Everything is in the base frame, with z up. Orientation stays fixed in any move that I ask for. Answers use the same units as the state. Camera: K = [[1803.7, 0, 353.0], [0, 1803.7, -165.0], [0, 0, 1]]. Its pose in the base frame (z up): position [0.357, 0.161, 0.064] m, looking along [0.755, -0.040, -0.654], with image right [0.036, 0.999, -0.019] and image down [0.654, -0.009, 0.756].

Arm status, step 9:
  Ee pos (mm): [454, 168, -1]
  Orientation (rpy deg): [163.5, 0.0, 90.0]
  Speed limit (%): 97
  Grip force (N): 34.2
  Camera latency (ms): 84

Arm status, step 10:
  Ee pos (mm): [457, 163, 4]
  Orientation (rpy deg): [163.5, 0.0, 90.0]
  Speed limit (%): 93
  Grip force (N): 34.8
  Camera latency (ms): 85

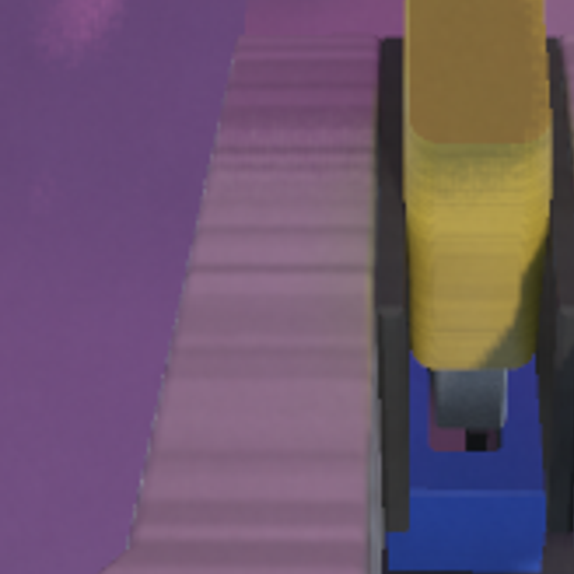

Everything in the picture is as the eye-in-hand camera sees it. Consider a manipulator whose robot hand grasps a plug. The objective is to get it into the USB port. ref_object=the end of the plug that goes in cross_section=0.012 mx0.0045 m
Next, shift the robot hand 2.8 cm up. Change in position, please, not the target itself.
[0, 0, 28]
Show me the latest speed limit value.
93%
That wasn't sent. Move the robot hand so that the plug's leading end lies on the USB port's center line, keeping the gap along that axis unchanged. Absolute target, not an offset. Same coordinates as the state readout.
[457, 163, 2]
